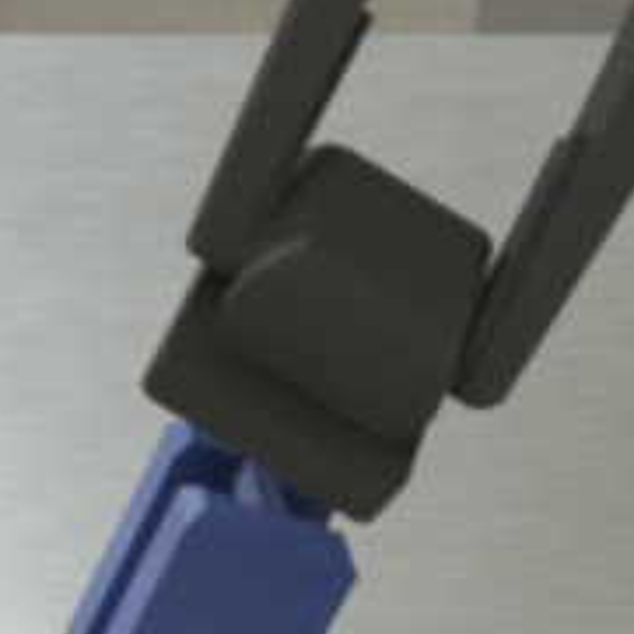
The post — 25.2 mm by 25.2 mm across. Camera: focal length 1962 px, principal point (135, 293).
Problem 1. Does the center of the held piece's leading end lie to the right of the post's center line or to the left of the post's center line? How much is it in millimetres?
Left, 4.3 mm

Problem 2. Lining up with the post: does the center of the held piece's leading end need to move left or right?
Right

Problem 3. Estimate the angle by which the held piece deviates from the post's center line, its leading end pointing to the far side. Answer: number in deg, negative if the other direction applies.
+20

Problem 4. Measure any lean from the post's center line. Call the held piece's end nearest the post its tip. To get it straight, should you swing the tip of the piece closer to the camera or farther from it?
closer

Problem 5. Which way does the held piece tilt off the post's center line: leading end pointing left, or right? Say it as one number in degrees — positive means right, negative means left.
-8

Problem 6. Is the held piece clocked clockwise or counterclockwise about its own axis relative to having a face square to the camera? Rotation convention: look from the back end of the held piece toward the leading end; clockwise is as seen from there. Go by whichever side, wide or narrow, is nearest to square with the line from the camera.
Counterclockwise

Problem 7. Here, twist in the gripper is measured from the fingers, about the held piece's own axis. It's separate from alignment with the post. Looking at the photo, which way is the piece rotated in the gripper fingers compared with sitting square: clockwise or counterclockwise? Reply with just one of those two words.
clockwise

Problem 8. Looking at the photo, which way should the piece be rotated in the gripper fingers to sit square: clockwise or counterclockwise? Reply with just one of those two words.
counterclockwise

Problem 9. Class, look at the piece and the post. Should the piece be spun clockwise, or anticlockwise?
anticlockwise

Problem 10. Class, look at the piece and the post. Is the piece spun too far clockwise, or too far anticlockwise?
clockwise

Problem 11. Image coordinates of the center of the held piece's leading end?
(290, 374)

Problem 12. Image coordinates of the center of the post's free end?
(267, 485)

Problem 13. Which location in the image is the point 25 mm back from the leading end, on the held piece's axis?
(379, 261)

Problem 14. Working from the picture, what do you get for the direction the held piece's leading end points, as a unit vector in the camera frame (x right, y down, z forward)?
[-0.39, 0.59, 0.70]

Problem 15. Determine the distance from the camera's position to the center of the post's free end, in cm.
27.1 cm

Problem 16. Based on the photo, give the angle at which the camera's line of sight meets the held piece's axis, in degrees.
46°

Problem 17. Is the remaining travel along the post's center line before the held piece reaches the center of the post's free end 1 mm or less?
No

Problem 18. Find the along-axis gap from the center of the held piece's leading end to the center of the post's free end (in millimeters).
16.2 mm

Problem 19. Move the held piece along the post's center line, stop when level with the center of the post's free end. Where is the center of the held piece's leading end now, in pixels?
(240, 469)
